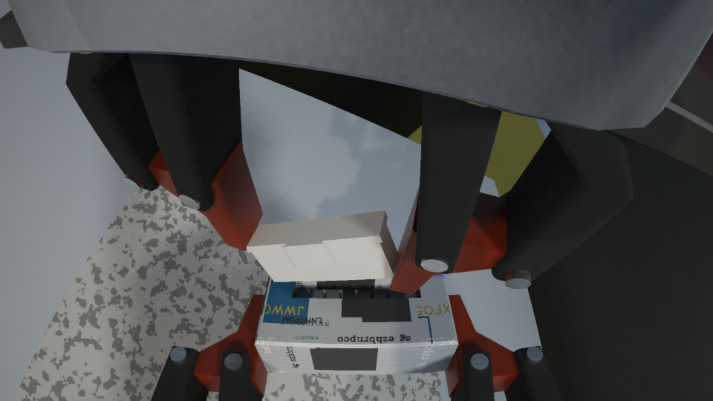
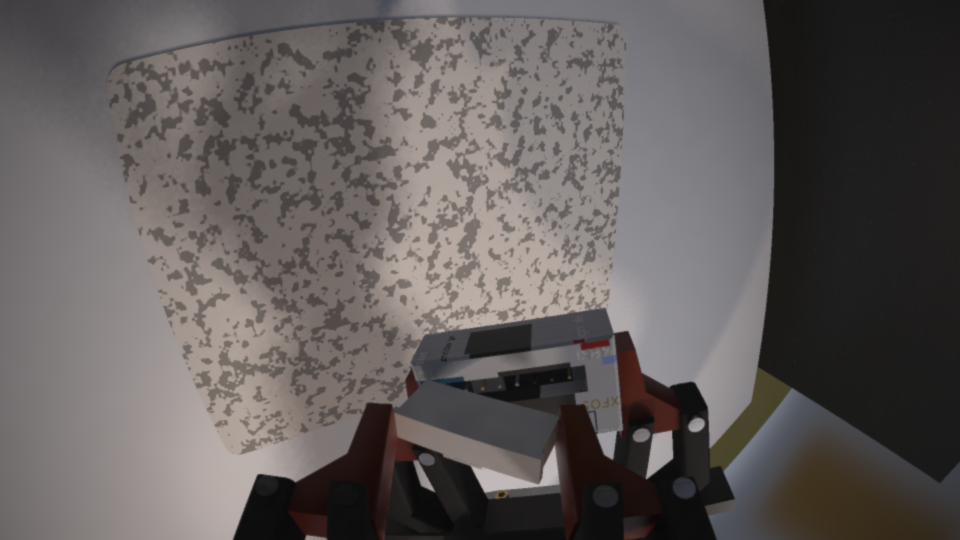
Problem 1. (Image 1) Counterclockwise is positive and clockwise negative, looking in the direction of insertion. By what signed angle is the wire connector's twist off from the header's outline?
-12.5°
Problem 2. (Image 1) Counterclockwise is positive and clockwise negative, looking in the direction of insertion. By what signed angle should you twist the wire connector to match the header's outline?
+12.5°
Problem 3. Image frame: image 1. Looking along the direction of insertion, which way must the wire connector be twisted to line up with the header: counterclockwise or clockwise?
counterclockwise
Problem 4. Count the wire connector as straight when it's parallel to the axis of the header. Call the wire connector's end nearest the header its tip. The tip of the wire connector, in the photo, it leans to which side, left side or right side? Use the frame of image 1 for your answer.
right
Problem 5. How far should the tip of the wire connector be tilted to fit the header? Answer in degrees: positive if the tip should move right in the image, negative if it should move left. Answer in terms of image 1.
-19.4°
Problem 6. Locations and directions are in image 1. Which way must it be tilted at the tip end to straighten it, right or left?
left
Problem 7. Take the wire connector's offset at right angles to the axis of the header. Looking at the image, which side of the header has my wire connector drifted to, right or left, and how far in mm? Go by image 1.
Left, 5.6 mm
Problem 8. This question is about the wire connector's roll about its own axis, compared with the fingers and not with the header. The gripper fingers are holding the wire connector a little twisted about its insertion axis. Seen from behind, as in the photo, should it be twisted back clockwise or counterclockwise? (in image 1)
Clockwise
